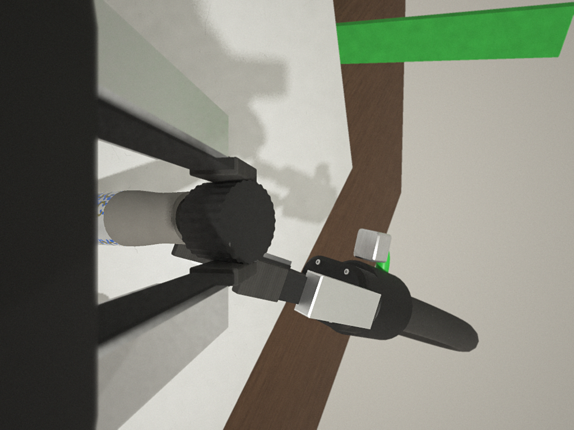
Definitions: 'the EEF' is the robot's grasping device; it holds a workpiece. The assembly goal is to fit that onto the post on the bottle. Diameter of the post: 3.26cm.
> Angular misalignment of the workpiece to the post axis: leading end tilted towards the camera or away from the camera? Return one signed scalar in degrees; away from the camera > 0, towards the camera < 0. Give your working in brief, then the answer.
If it were straight, the workpiece would be seen about 49° from end-on
It's seen about 42° from end-on
Its rear end leans 49 - 42 = 7° towards the camera, so its leading end points away from the camera
Answer: 7
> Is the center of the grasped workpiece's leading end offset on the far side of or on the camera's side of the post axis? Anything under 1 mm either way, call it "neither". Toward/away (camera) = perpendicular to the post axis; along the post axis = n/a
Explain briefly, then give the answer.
Leading end at (210, 221), post at (192, 218)
Gap along the axis ≈ 38.0 mm
Pushed straight on, it lands at (156, 221)
Its miss has a component of 35.7 px towards the camera
Scale that way ≈ 1.31 px/mm
Offset = 35.7 / 1.31 = 27.3 mm
Answer: camera's side
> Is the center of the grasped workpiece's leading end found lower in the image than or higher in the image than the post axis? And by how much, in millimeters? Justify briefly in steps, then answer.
Leading end at (210, 221), post at (192, 218)
Gap along the axis ≈ 38.0 mm
Pushed straight on, it lands at (156, 221)
Its miss has a component of 3.0 px down in the image
Scale that way ≈ 1.73 px/mm
Offset = 3.0 / 1.73 = 1.7 mm
Answer: lower, 1.7 mm
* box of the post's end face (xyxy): [172, 192, 209, 243]
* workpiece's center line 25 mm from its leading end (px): (249, 221)
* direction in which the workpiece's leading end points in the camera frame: [-0.82, -0.02, 0.58]
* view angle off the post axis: 46°
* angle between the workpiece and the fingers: 65°
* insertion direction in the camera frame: [-0.88, 0.00, 0.47]
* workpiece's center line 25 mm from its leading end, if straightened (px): (253, 221)
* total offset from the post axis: 27.2 mm
